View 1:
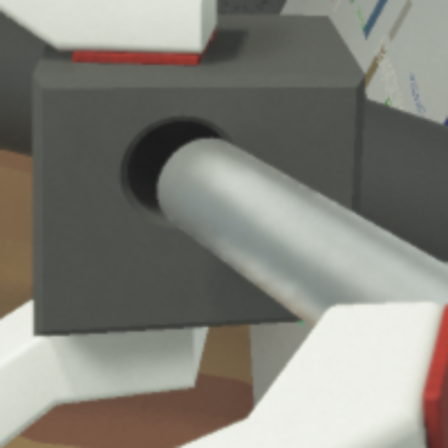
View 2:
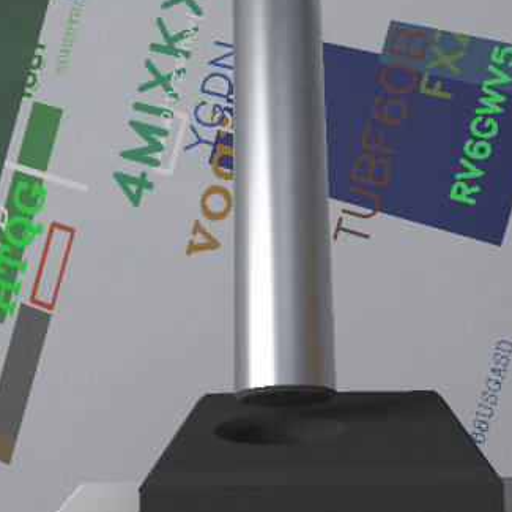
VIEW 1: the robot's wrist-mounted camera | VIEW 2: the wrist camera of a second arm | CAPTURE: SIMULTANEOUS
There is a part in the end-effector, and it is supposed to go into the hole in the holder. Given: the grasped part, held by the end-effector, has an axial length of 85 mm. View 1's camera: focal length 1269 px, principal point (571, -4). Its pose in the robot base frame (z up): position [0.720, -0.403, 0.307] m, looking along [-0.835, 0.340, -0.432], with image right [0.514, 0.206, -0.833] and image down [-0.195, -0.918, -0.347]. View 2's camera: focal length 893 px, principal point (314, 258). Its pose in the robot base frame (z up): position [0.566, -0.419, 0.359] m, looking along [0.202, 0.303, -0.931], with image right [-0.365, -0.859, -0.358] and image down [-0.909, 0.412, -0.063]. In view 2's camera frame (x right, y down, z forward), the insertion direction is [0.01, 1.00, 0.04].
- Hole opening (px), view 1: (181, 172)
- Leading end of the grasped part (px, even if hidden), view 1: (202, 183)
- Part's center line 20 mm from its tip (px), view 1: (278, 232)
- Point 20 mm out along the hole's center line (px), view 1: (182, 230)
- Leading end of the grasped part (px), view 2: (285, 399)
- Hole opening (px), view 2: (279, 428)
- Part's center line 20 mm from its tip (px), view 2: (281, 222)
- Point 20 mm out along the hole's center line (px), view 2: (276, 234)
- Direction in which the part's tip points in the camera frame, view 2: [0.03, 0.95, -0.32]
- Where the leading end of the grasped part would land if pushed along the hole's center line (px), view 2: (286, 423)
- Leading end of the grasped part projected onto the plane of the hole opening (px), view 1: (201, 176)
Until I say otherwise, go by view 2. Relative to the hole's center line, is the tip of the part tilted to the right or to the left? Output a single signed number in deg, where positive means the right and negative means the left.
0
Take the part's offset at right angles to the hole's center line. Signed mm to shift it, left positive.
1 mm
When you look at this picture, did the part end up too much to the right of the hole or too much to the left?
right
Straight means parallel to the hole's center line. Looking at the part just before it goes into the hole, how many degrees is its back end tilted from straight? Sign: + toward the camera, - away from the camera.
-21°
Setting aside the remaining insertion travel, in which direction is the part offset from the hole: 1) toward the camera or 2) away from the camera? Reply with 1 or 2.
2
